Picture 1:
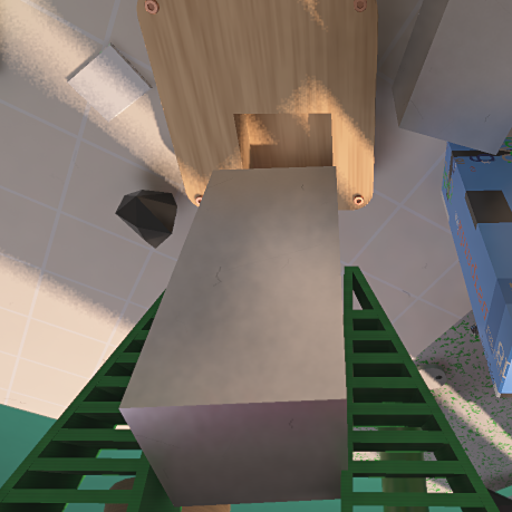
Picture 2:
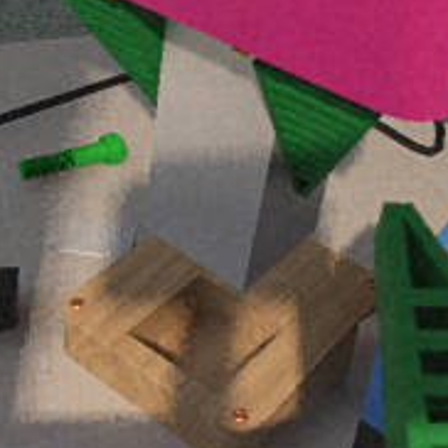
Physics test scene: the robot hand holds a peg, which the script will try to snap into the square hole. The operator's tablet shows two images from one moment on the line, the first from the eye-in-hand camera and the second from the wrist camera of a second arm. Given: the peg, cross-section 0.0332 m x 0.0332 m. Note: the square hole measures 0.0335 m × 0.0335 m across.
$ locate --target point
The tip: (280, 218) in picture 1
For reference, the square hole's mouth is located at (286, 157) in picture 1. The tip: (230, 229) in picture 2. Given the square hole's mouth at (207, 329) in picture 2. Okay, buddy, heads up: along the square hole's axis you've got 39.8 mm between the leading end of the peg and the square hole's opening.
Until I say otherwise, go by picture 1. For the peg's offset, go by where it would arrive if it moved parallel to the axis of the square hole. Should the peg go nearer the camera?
No
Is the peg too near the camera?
Yes
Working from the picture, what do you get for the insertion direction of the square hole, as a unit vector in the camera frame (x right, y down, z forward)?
[0.01, -0.62, 0.78]
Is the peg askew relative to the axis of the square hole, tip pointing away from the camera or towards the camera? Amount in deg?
Away, 2°
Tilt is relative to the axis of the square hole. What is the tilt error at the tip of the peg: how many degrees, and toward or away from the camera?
2° away from the camera
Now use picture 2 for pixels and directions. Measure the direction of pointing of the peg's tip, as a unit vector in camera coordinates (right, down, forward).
[-0.14, 0.80, 0.58]
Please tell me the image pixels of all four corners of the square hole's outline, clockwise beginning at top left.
(126, 332), (199, 274), (286, 327), (216, 394)
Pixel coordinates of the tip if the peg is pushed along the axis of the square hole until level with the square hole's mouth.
(219, 331)
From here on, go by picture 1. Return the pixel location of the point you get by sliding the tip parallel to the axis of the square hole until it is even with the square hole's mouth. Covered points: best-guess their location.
(294, 152)
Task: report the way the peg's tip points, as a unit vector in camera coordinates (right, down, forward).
[-0.04, -0.60, 0.80]
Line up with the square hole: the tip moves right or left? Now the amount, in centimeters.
Left, 0.24 cm
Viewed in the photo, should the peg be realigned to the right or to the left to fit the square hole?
Left
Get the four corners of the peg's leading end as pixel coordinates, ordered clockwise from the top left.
(213, 170), (336, 166), (338, 259), (233, 263)
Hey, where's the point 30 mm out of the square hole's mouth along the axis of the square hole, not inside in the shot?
(275, 204)
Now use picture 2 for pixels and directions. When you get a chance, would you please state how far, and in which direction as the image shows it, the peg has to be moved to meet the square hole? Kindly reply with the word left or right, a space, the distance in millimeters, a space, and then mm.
left 3.5 mm
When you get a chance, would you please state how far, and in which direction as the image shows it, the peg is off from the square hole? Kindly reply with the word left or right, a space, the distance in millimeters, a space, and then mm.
right 3.5 mm
